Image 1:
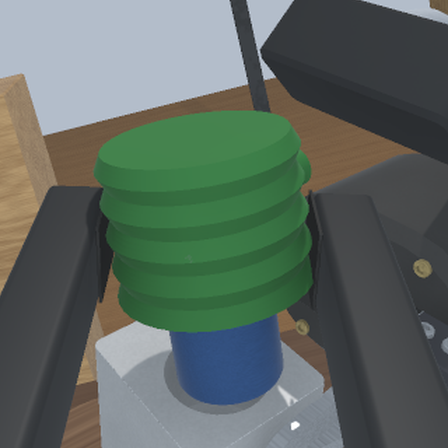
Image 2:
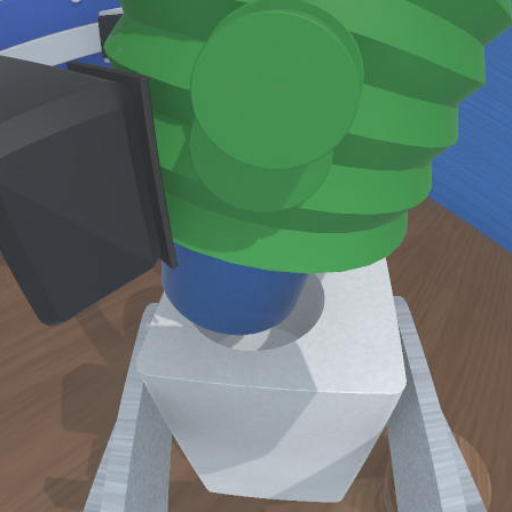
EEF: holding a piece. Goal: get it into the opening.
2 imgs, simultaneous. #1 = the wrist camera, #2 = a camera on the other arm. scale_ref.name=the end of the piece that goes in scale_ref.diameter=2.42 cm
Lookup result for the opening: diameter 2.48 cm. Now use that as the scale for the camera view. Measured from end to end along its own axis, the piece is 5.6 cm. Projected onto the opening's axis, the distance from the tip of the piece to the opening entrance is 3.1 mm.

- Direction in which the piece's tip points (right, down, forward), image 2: [-0.26, 0.71, 0.66]

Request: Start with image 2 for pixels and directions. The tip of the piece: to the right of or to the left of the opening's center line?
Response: Left

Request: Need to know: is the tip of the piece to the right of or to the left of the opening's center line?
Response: Left
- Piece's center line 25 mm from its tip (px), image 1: (215, 271)
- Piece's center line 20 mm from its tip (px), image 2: (254, 184)
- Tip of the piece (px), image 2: (229, 282)
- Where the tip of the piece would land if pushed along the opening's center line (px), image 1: (230, 382)
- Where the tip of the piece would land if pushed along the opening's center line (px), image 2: (231, 294)
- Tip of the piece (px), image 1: (230, 372)

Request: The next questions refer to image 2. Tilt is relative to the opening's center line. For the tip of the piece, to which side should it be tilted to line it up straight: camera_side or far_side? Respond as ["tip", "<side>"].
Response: ["tip", "camera_side"]

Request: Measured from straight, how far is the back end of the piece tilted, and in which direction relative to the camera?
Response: 3°, toward the camera
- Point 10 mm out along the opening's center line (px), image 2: (252, 251)
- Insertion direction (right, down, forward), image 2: [0.00, 0.74, 0.67]
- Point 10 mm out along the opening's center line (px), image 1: (218, 338)
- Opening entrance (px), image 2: (255, 295)
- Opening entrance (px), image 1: (217, 371)

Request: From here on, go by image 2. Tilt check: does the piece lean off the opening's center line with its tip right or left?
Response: Left

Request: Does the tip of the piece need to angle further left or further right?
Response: Further right

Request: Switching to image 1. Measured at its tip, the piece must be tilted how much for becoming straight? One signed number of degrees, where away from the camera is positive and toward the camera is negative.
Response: +11°

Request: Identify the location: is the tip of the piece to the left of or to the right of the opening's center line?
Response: Right

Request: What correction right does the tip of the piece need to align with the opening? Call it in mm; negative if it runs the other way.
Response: -3

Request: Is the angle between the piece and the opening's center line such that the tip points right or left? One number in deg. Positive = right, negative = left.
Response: 10

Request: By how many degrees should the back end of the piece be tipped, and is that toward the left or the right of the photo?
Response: 10°, toward the right.

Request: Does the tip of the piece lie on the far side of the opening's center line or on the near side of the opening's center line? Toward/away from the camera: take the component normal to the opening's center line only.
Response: Near side

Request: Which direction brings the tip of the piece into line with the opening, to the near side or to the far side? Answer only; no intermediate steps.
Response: Far side
